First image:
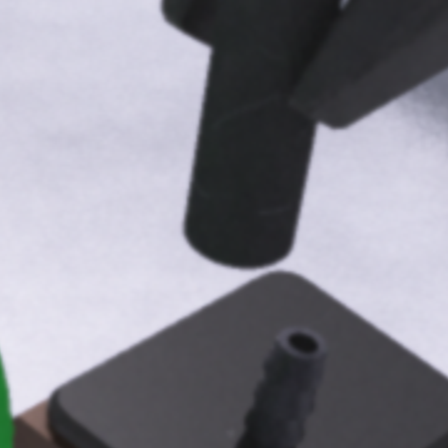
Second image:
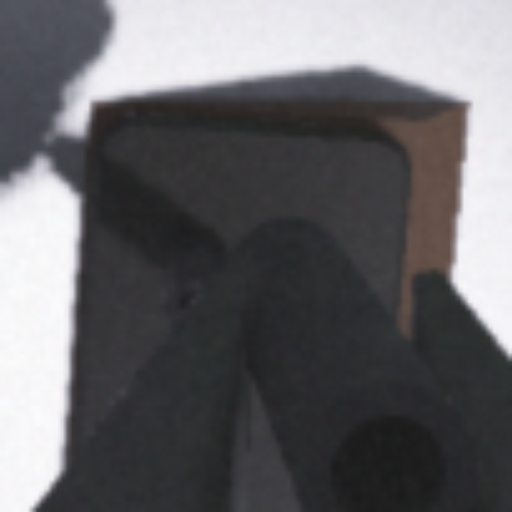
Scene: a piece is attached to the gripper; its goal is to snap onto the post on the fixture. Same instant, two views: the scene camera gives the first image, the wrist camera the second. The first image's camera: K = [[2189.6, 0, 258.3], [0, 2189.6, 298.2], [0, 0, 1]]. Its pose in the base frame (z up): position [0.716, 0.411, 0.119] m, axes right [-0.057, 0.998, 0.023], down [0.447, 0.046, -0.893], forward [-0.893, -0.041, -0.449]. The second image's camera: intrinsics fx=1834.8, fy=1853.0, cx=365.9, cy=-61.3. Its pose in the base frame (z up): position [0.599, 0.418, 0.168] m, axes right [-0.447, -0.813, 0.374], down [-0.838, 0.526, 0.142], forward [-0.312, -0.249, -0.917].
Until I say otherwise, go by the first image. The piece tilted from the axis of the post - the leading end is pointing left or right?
right

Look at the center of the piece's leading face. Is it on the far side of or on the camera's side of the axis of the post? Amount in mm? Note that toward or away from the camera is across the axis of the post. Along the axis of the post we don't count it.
2 mm to the camera's side

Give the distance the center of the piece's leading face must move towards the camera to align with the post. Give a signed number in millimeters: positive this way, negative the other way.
-2
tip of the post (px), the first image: (303, 342)
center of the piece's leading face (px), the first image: (238, 236)
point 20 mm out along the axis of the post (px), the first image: (360, 176)
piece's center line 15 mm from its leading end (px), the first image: (261, 102)
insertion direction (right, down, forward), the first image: [-0.25, 0.77, 0.58]
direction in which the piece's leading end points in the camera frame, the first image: [-0.15, 0.78, 0.61]
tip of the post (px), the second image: (196, 308)
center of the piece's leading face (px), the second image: (286, 281)
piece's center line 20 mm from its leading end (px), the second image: (321, 347)
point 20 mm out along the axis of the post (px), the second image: (196, 393)
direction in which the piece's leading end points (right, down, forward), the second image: [-0.17, -0.05, 0.98]
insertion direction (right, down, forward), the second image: [-0.09, -0.13, 0.99]
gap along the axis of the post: 11 mm
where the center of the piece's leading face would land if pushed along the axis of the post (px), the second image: (279, 242)
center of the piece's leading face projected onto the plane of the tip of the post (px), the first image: (209, 328)

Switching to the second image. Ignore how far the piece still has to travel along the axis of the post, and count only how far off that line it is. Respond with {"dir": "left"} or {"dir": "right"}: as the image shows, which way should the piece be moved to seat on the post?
{"dir": "left"}

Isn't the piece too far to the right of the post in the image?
Yes

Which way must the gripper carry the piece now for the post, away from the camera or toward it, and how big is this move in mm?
Away from the camera, 5 mm.

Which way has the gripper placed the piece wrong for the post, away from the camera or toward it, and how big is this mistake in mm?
Toward the camera, 5 mm.
